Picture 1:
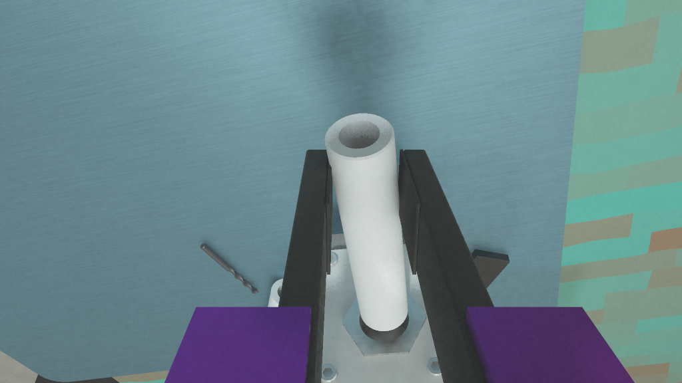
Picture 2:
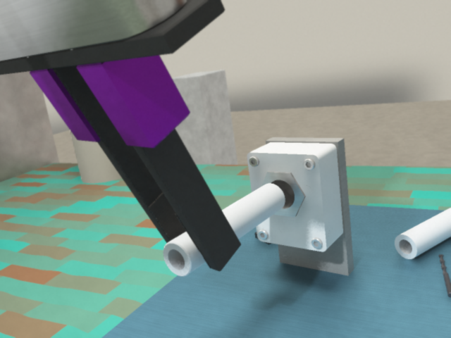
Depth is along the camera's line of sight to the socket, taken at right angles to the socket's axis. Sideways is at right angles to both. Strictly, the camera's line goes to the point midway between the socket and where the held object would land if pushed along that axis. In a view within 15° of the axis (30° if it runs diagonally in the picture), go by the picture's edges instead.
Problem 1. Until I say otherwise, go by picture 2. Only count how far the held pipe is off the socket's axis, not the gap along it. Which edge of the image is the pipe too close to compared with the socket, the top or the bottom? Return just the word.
top
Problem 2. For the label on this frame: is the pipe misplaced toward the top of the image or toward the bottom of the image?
Top
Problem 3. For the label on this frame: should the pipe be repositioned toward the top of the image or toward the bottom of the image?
Bottom
